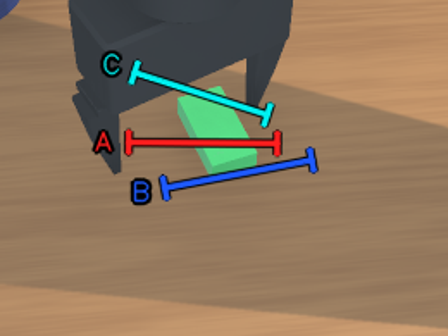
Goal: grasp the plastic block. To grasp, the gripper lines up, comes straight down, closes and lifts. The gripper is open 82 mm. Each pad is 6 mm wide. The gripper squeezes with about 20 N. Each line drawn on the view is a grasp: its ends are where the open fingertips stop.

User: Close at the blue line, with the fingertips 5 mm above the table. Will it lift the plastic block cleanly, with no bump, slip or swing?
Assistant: No
